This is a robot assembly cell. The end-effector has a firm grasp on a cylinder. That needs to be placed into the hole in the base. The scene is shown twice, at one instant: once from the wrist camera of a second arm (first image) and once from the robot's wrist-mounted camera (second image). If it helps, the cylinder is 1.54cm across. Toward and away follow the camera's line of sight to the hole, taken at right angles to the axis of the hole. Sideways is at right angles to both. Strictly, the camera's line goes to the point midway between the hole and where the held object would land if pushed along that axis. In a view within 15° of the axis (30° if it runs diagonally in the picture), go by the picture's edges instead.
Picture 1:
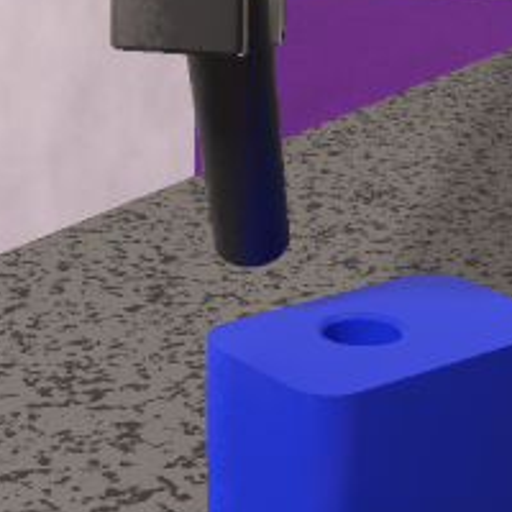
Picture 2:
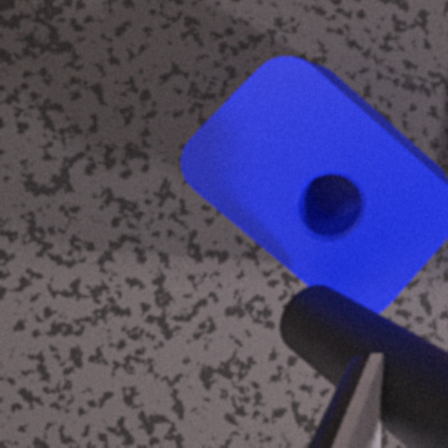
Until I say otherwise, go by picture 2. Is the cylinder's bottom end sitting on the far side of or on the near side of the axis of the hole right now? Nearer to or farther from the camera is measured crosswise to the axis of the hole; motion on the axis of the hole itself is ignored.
Far side
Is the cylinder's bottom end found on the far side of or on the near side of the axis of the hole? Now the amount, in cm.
2.17 cm to the far side
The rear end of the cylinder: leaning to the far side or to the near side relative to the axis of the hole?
Near side
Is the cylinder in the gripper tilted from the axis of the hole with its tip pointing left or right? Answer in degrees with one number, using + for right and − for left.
-26
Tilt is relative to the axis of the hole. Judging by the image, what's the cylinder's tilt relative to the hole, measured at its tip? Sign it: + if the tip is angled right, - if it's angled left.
-26°
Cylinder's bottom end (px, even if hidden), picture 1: (252, 242)
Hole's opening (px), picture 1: (361, 328)
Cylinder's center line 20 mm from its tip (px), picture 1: (243, 172)
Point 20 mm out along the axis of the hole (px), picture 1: (365, 234)
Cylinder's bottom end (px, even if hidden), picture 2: (310, 317)
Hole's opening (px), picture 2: (329, 205)
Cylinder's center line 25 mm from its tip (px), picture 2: (358, 349)
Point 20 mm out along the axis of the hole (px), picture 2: (319, 221)
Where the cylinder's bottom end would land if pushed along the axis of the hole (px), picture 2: (319, 295)
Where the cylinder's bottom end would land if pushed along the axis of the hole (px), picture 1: (251, 315)
